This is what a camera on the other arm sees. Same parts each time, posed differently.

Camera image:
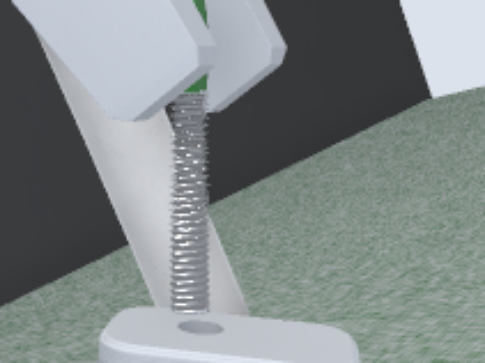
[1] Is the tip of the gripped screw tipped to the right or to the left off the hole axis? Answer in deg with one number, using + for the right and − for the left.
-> 4

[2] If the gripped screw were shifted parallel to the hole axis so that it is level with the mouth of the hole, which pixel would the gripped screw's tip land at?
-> (189, 325)

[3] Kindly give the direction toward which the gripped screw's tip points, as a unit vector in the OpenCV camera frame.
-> [0.00, 1.00, -0.03]

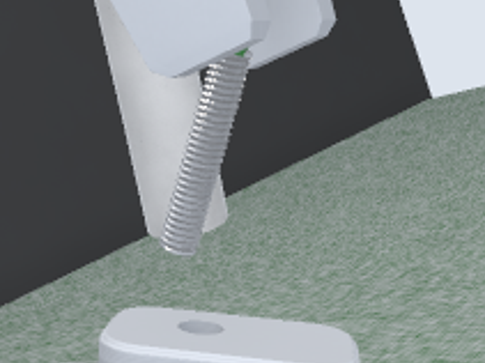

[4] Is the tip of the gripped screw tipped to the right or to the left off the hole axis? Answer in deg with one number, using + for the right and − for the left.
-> -12

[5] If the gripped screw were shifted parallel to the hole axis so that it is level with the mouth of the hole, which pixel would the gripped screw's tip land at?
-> (173, 309)

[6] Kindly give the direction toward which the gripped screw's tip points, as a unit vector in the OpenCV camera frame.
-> [-0.24, 0.94, 0.24]

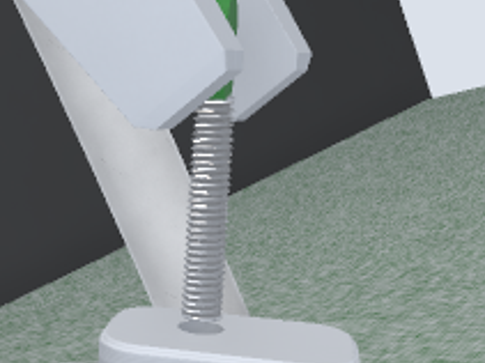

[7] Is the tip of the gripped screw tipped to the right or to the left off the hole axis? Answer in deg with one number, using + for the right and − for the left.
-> 0

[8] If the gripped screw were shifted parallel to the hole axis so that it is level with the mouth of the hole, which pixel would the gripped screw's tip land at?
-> (200, 327)

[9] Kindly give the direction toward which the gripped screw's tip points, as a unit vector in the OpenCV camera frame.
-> [-0.06, 1.00, 0.08]
